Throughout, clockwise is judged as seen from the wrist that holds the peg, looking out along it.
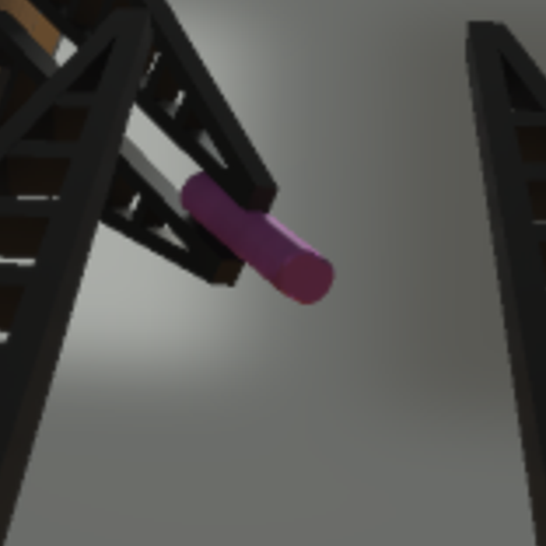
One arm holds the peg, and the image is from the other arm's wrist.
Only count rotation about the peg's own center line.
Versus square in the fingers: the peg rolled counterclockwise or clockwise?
counterclockwise
